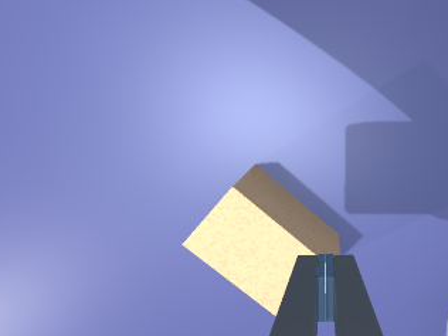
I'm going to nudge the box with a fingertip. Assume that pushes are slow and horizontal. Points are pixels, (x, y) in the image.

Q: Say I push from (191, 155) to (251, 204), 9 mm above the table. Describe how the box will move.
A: It slides along with almost no turn.
